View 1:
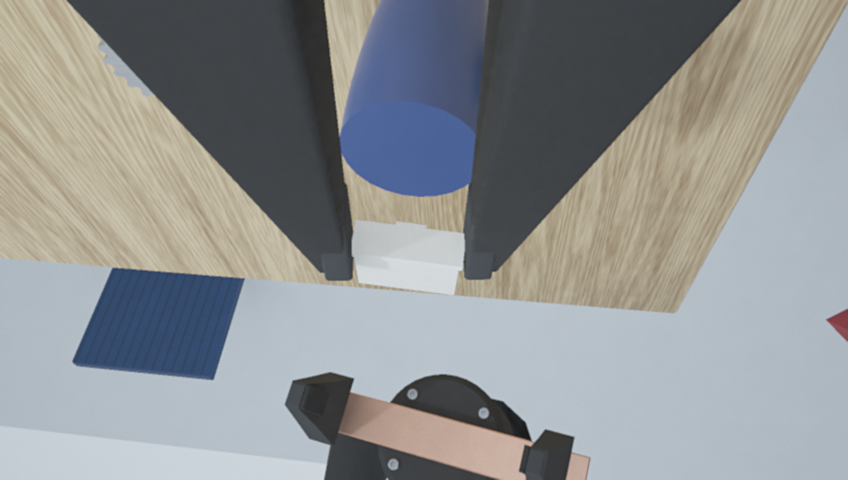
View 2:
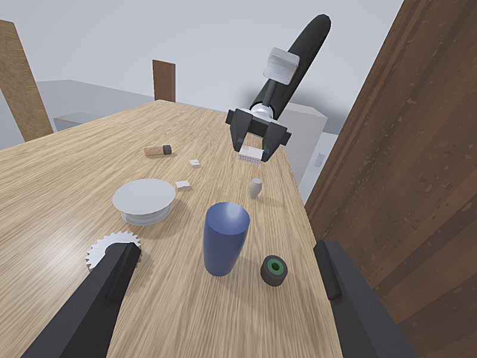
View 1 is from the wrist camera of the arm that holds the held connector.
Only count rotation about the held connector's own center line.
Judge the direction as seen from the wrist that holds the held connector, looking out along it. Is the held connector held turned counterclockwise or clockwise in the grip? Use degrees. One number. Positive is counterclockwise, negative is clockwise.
-8

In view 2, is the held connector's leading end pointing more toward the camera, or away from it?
toward
